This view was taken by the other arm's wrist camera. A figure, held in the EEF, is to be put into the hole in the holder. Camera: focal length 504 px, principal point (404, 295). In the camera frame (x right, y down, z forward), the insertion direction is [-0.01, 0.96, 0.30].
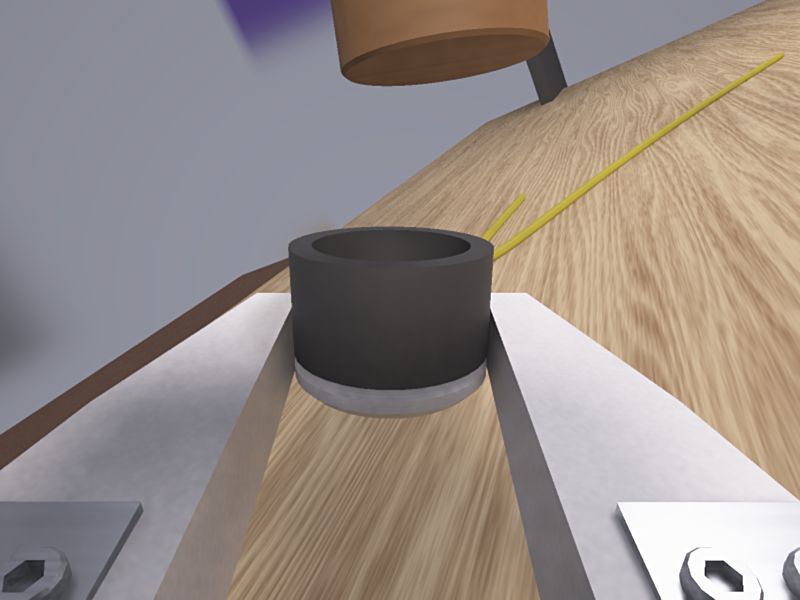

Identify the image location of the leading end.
(443, 64)

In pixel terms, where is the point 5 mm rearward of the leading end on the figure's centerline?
(438, 21)

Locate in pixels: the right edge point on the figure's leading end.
(541, 50)

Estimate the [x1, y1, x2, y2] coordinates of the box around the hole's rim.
[312, 229, 470, 261]

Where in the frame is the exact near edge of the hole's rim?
(387, 261)

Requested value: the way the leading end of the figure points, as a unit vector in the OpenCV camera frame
[0.13, 0.97, 0.23]

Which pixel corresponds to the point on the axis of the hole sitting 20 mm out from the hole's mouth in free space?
(392, 115)

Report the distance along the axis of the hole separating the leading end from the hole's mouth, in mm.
25 mm

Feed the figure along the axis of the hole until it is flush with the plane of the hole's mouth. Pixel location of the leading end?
(437, 262)

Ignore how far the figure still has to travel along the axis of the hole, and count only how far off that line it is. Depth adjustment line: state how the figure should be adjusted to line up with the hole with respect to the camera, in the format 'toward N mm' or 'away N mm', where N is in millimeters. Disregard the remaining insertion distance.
away 13 mm

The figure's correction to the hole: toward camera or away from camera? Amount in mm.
Away from camera, 13 mm.

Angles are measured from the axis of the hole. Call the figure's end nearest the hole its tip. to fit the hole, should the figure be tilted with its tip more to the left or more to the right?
left

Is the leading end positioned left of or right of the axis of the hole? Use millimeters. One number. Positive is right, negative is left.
7

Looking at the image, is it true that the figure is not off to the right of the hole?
No

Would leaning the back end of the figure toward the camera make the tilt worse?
No

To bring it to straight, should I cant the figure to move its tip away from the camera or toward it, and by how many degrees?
Tip away from the camera, 4°
